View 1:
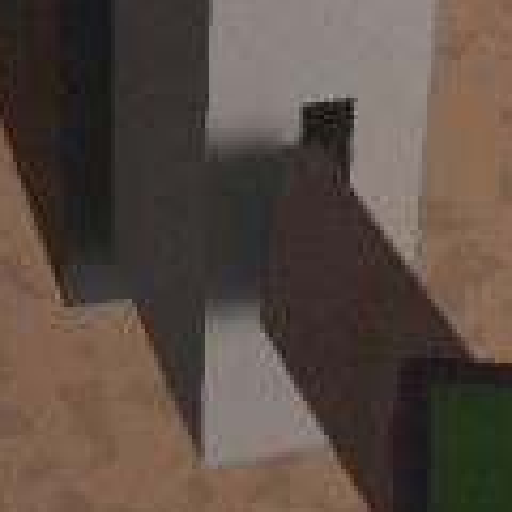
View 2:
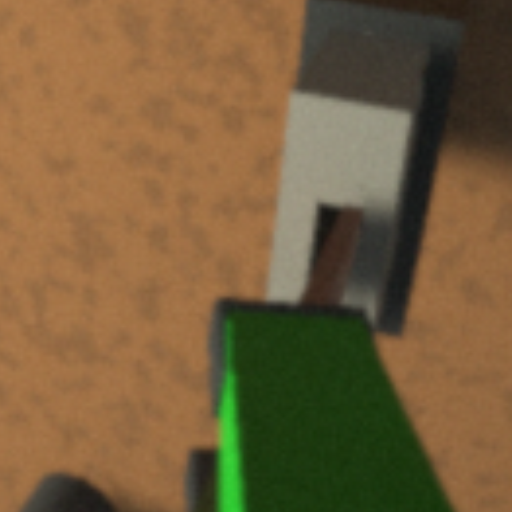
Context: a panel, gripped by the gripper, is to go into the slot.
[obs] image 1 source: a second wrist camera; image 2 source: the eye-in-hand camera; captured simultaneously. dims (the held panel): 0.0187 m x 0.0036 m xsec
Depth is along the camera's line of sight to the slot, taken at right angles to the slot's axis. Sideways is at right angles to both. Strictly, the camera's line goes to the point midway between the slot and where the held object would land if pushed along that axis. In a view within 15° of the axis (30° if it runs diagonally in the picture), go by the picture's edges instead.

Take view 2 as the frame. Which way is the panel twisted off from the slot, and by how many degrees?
Clockwise, 4°
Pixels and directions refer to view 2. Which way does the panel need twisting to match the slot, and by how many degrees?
Counterclockwise, 4°
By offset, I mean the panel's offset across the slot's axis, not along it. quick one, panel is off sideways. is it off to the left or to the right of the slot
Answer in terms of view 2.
to the right
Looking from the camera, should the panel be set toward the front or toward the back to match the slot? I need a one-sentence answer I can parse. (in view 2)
It should be set toward the back.
